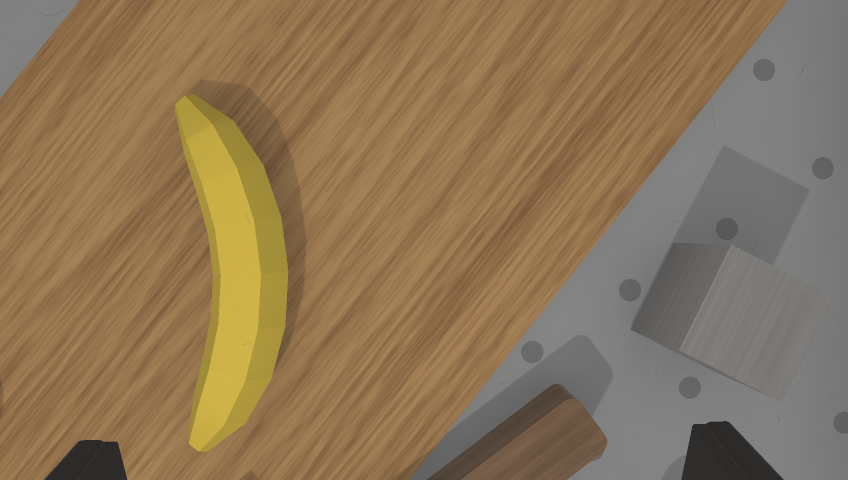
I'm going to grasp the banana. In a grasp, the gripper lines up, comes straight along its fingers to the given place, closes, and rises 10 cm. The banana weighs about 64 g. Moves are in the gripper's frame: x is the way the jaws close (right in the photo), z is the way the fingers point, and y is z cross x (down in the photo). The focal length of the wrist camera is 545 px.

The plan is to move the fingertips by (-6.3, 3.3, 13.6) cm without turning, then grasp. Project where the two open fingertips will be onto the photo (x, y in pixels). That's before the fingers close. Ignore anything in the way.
(144, 296) and (359, 291)

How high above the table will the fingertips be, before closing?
1.1 cm

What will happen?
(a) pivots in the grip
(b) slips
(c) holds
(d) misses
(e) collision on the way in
c

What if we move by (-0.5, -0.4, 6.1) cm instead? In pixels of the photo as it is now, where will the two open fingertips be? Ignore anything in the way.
(218, 292) and (552, 285)

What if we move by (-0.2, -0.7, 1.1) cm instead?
(141, 408) and (646, 394)

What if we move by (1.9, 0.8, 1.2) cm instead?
(274, 468) and (742, 453)

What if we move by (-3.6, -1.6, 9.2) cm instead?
(142, 211) and (431, 206)

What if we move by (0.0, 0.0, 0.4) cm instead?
(142, 469) and (670, 452)

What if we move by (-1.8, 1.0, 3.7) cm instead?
(132, 397) and (519, 386)
